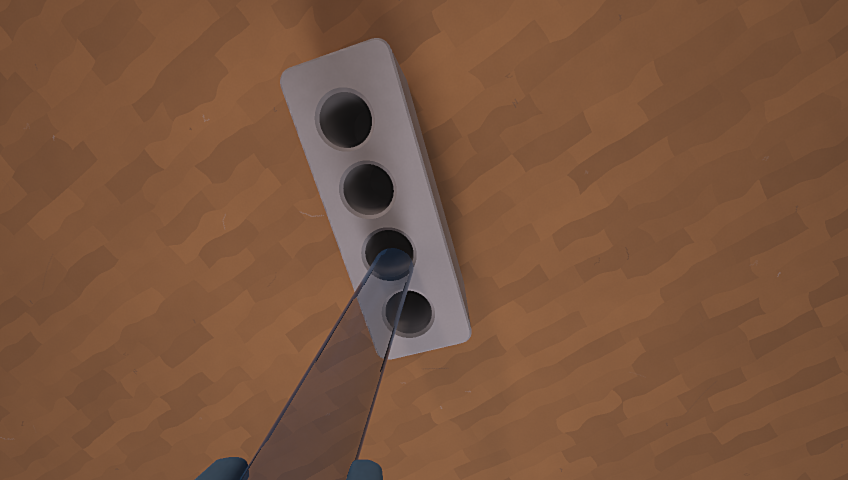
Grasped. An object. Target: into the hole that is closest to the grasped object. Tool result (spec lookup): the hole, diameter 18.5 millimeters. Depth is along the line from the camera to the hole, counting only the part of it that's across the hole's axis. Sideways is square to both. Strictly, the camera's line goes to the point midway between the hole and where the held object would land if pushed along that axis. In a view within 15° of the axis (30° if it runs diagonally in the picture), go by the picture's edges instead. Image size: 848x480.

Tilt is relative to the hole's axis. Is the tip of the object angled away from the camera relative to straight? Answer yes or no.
no
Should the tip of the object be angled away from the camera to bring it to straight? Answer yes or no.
yes
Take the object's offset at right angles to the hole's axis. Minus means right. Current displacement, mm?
-3.6 mm
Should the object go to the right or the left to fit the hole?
It should go to the left.
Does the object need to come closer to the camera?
Yes.
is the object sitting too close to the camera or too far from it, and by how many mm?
too far from the camera, 3.0 mm
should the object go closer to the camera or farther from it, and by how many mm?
closer to the camera, 3.0 mm
